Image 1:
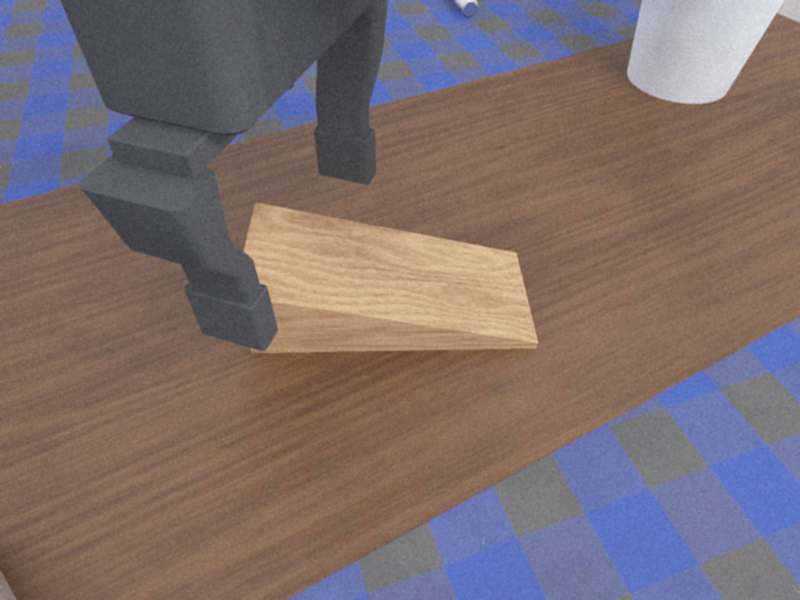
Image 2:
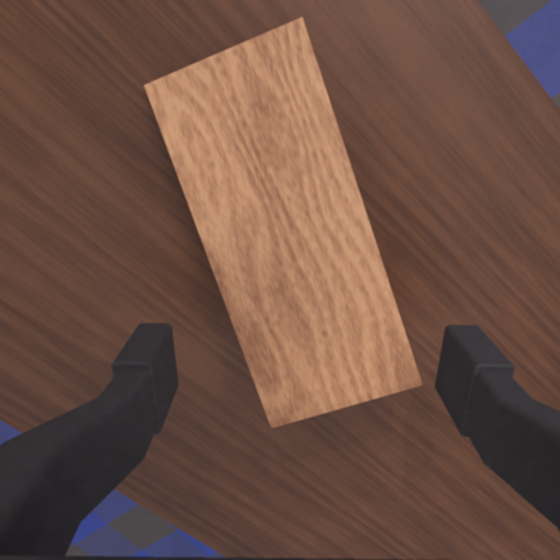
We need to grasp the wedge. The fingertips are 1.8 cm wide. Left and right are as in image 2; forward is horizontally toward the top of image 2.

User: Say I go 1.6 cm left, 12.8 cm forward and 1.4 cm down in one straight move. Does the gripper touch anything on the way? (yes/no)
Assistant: no
